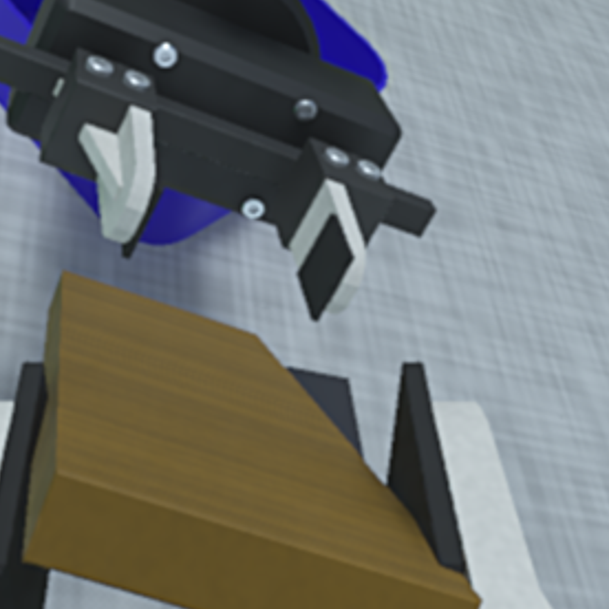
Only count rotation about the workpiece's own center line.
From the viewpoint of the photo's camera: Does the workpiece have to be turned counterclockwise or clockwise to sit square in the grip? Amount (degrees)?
20 degrees counterclockwise
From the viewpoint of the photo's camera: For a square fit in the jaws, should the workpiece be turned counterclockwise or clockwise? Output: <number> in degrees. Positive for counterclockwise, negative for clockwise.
20
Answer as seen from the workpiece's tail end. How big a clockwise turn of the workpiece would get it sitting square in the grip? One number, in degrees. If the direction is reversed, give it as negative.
-20
